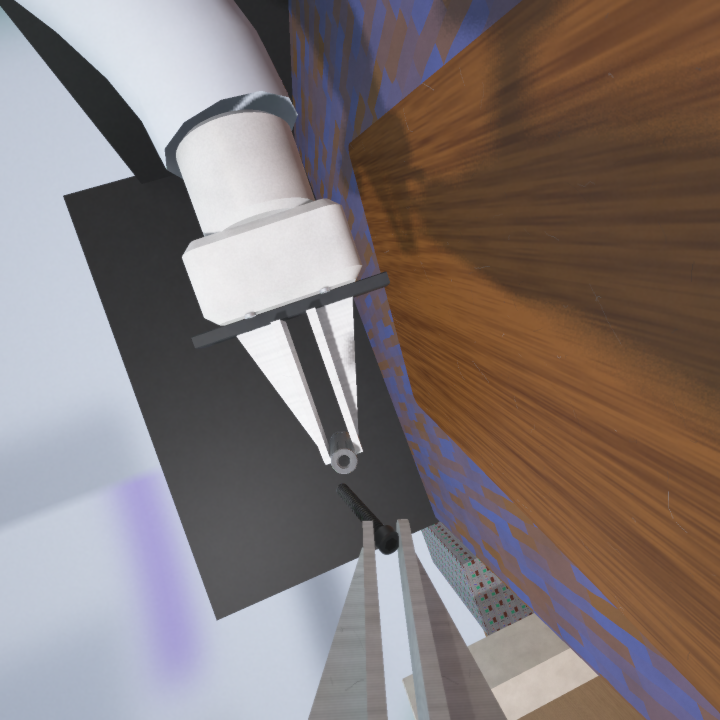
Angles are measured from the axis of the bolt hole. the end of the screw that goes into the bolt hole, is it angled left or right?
left
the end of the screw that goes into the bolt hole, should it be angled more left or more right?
right
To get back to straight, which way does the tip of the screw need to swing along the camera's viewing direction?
Away from the camera
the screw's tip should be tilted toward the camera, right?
no
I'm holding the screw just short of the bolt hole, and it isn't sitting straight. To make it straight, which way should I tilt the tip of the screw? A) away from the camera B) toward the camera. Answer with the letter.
A
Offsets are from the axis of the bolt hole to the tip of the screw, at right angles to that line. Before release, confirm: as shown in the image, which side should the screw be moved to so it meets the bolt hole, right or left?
Right
